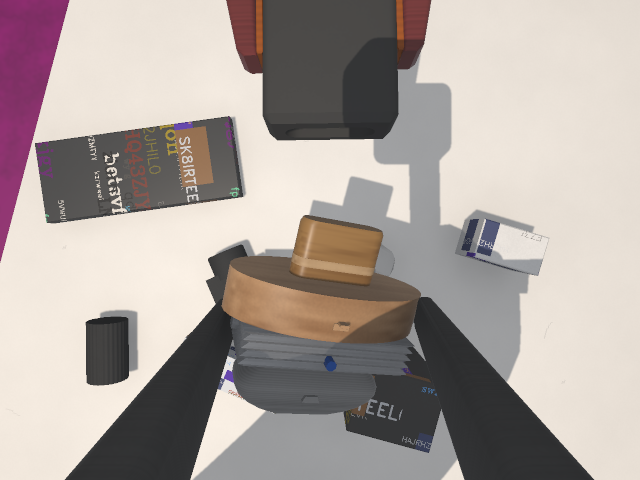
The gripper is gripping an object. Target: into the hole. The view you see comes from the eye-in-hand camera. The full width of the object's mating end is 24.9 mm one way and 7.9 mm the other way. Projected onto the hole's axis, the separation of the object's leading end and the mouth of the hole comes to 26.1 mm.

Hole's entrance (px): [330, 132]
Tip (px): [343, 223]
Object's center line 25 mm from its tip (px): [323, 305]
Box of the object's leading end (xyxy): [303, 215, 382, 232]
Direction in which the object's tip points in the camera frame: [0.22, -0.95, -0.20]
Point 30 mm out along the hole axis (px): [331, 237]
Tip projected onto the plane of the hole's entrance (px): [342, 132]
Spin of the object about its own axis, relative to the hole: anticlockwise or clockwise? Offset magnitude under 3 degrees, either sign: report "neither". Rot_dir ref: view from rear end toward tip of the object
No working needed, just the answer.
Clockwise
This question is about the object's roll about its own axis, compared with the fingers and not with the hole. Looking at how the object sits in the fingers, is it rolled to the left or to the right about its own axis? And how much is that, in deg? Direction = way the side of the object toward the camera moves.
17 degrees right
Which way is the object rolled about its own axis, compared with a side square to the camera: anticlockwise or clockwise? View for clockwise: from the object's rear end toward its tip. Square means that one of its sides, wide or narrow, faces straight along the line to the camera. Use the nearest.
Clockwise
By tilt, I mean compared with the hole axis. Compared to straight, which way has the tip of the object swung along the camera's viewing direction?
Toward the camera
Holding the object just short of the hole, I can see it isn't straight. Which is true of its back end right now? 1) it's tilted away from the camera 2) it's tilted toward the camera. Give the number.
1
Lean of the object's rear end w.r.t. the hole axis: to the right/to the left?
Left
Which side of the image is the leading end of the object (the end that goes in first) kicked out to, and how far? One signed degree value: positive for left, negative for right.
-14°
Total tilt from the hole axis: 21 degrees
